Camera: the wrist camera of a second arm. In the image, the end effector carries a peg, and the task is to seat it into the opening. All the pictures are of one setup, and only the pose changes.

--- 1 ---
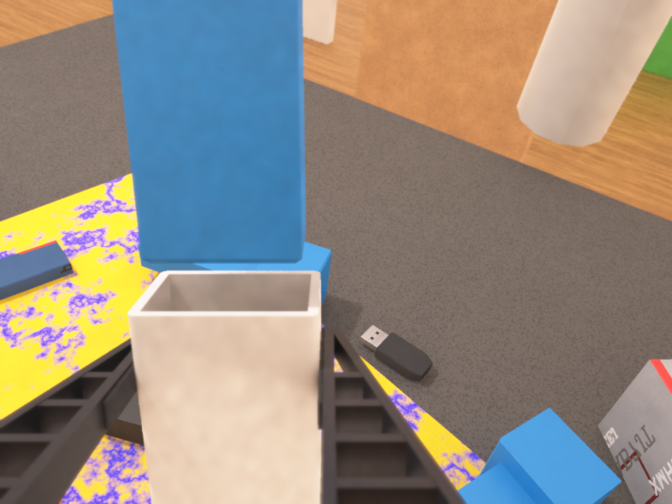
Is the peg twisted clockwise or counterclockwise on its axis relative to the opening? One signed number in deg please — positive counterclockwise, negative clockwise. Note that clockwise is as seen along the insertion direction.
0
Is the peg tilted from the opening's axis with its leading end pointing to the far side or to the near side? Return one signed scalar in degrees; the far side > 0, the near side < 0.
0
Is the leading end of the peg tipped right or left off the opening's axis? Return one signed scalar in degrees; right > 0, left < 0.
0

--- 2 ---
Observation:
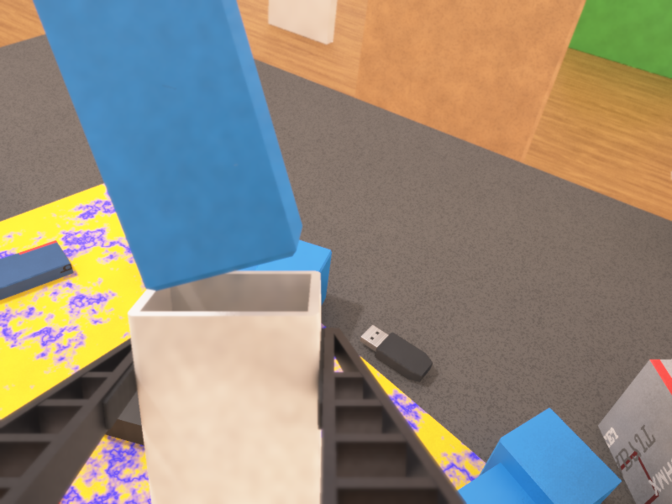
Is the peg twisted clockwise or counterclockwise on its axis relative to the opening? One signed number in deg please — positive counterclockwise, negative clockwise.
-1
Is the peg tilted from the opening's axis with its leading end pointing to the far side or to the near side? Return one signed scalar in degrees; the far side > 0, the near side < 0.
-4
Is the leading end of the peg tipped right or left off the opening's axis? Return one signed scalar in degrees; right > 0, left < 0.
15

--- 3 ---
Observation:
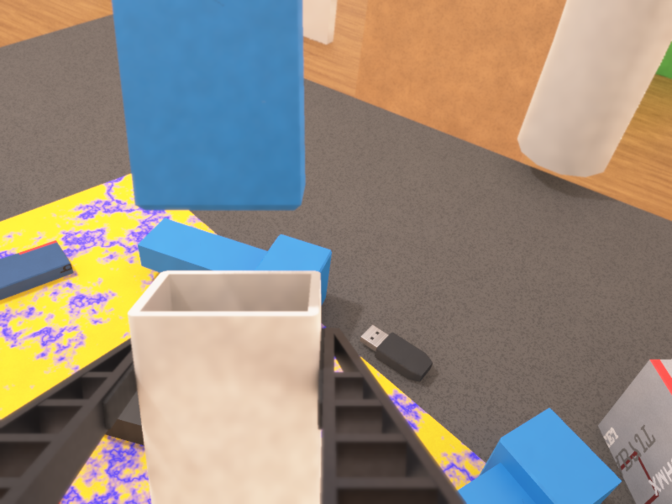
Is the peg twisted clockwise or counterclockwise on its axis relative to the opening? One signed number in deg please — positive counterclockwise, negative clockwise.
0
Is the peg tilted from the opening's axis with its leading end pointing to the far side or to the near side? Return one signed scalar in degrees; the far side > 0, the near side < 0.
0
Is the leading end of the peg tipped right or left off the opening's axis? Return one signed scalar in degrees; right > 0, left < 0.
0

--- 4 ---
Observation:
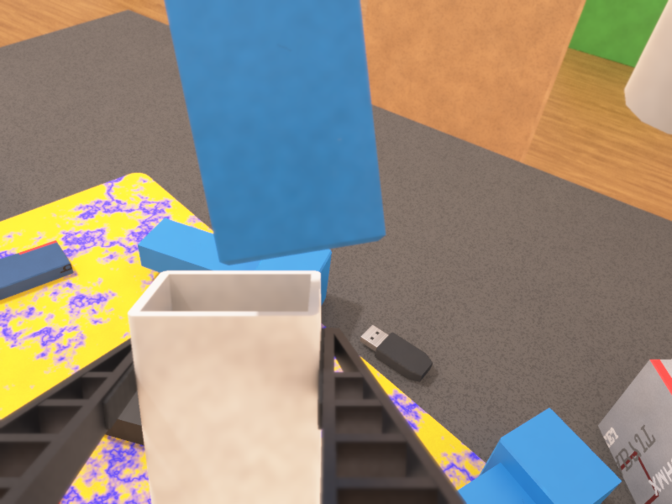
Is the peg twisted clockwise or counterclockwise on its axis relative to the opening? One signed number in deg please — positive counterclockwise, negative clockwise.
6
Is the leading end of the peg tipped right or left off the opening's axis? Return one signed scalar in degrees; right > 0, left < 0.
8

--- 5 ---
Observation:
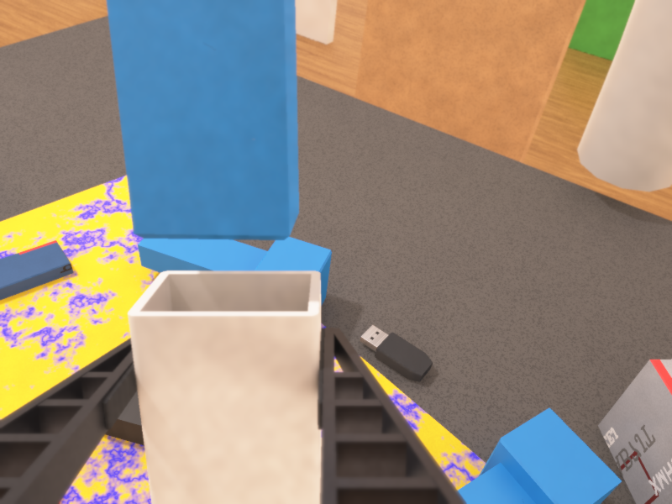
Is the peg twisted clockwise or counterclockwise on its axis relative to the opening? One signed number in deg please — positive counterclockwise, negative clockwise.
-3
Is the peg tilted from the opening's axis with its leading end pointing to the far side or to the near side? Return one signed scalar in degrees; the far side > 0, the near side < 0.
0
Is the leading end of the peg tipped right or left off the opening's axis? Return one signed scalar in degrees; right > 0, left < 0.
0
